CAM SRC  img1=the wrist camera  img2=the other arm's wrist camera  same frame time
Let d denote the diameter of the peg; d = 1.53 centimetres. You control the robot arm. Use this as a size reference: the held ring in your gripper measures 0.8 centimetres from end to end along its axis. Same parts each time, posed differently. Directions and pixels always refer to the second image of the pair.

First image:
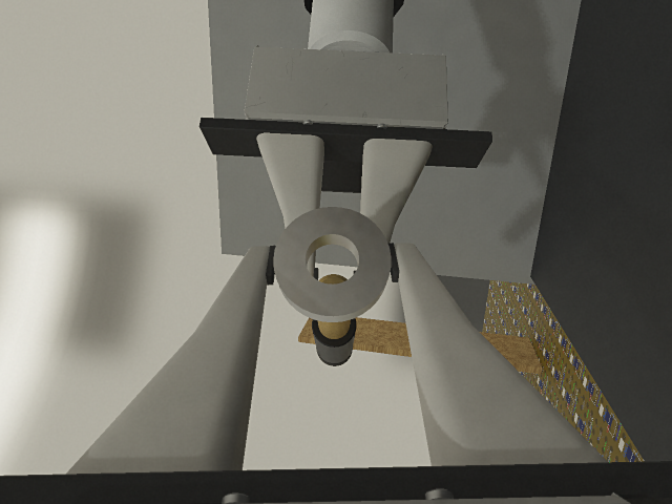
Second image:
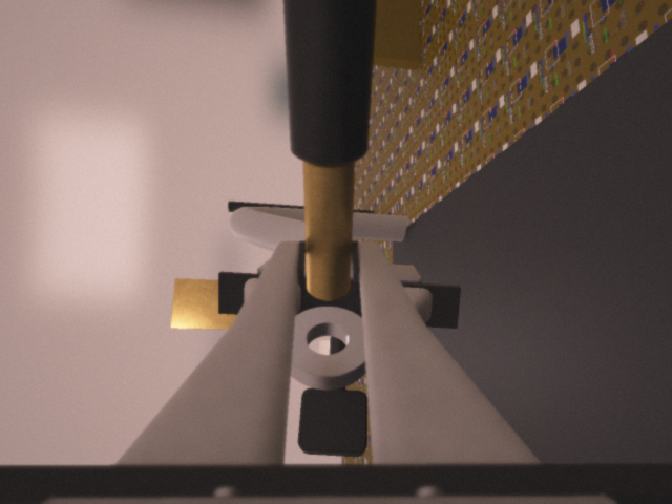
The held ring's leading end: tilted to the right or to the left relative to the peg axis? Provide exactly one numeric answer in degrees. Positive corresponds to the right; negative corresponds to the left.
0
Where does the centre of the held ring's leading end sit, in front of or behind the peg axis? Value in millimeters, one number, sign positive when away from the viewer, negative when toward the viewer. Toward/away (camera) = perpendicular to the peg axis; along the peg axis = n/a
-0.1
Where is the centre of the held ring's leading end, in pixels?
(327, 338)
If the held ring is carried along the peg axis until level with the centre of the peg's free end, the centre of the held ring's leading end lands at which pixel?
(327, 290)

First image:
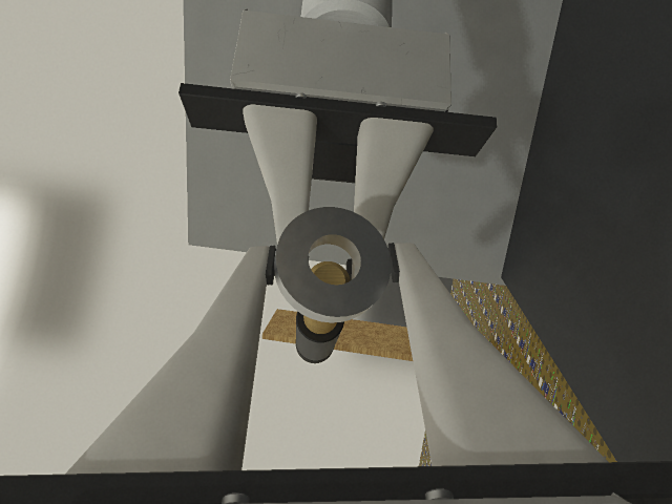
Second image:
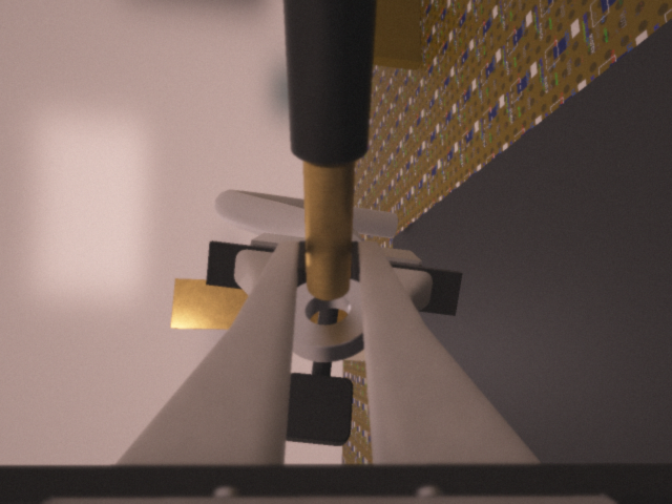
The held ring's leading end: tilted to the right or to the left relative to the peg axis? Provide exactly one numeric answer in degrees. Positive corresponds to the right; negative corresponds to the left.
-7
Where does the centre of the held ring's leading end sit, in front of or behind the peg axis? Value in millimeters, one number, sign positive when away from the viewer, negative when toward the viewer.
-1.7
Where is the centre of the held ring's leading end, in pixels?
(327, 308)
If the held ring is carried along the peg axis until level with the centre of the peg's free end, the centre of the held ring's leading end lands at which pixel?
(327, 293)
